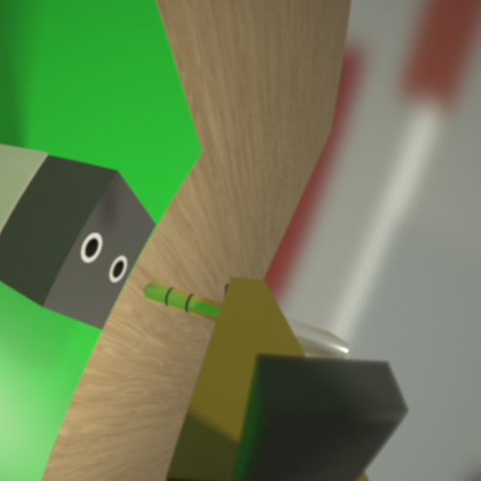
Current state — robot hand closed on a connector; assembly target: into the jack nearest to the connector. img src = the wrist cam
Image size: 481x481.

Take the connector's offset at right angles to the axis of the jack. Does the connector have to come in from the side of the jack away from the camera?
No
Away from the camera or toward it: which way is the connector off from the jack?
toward
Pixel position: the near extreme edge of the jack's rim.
(113, 266)
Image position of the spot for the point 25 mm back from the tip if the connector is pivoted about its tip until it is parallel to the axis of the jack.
(211, 317)
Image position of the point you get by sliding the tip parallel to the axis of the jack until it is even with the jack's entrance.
(112, 273)
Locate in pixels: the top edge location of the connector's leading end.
(149, 283)
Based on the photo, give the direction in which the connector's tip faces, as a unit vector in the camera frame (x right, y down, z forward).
[-0.92, -0.30, 0.23]
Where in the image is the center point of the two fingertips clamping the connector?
(242, 313)
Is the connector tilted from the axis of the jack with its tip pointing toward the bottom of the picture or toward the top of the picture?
Down
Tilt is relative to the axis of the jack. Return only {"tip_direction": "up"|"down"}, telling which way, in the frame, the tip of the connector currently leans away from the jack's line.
{"tip_direction": "down"}
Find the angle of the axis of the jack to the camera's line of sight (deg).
58.0
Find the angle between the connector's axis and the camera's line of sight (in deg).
60.6
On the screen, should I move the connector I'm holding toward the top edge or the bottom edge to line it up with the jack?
top
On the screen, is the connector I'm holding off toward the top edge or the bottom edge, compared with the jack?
bottom
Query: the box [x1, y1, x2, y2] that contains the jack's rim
[112, 260, 124, 278]
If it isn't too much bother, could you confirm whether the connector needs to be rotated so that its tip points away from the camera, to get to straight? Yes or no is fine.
No
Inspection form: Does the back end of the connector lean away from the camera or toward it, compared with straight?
The back end leans 3.3° toward the camera.
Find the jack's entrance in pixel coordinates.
(118, 269)
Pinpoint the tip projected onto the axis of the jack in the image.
(152, 284)
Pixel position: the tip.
(147, 289)
